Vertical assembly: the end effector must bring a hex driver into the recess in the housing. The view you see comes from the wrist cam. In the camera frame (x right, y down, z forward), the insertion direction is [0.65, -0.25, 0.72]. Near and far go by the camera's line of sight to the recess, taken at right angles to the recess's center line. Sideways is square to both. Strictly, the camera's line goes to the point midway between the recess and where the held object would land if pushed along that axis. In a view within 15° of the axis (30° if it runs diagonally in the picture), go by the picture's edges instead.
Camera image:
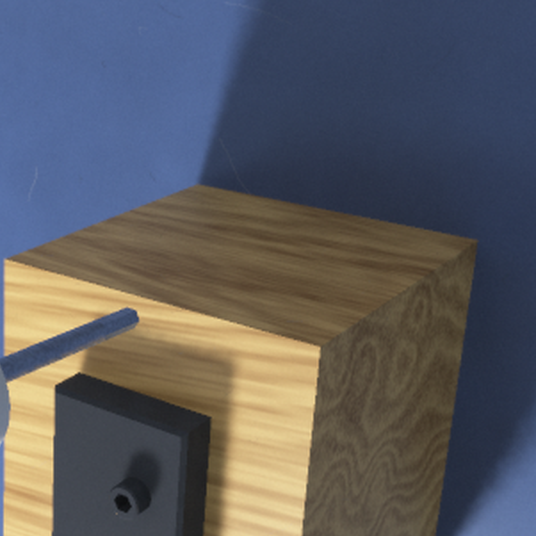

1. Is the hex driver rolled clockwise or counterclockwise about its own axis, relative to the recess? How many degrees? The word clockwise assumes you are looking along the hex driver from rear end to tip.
Unclear from this view: probably between 11° clockwise and 20° counterclockwise. A closer look or another angle would help.

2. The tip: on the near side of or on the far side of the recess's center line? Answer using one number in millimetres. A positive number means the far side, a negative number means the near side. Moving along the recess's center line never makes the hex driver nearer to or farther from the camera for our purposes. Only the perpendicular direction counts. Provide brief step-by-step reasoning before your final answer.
Tip at (131, 317), recess at (122, 503)
Gap along the axis ≈ 14.8 mm
Pushed straight in, it lands at (177, 294)
Its miss has a component of 156.7 px to the near side
Scale that way ≈ 4.0 px/mm
Offset = 156.7 / 4.0 = 39.2 mm
Answer: -39.2

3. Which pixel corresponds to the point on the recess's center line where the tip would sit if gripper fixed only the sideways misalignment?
(78, 534)
